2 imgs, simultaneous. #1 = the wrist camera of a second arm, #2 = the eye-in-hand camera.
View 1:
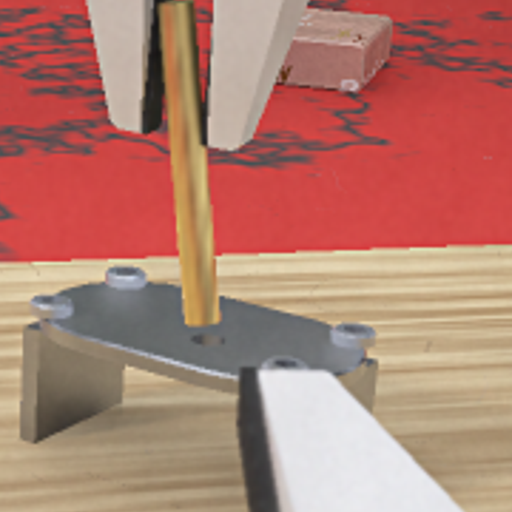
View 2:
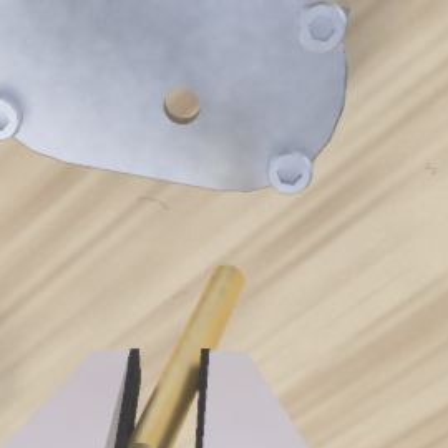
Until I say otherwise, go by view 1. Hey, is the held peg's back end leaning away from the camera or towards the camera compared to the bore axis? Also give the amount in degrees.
away, 4 degrees

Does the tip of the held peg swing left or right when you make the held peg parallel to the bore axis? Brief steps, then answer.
Tip at [202, 321]
30 mm back along its center line: [183, 96]
If it were straight, that would be at [219, 99]
The difference has a component of 35.9 px left
At about 7.8 px/mm, that's 35.9 / 7.8 = 4.6 mm
Its back end leans asin(4.6 / 30) = 9° that way, so its tip points right
=> left

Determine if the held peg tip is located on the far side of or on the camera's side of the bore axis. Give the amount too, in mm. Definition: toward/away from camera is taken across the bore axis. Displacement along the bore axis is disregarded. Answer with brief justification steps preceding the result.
View 1: tip at [202, 321], bore at [208, 340]
View 2: tip at [227, 279], bore at [181, 106]
Let g be the gap along the axis, d the offset away from view 1's camera, and s the offset to the right in view 1
s ≈ -1.1 mm
In view 1 it looks 2.4 mm out along the axis: 0.95 g + 0.33 d = 2.4
In view 2 it looks 20.7 mm out along the axis: 0.33 g - 0.76 d - 0.56 s = 20.7
Solving: g = 10.2 mm, d = -22.0 mm
=> camera's side, 22.0 mm

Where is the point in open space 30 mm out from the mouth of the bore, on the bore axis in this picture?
[224, 138]

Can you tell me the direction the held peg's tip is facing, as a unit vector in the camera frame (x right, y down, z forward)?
[0.10, 0.94, 0.31]

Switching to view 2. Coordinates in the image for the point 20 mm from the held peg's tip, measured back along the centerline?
[193, 353]

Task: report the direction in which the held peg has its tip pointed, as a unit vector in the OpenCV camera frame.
[0.21, -0.55, 0.81]

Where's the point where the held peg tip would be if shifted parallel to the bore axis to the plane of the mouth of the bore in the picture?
[231, 247]

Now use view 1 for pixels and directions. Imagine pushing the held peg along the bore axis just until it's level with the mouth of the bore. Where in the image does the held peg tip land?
[197, 392]

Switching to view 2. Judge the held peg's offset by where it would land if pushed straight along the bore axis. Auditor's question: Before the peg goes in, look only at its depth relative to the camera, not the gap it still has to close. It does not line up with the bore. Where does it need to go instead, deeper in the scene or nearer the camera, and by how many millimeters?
Nearer the camera, 19.6 mm
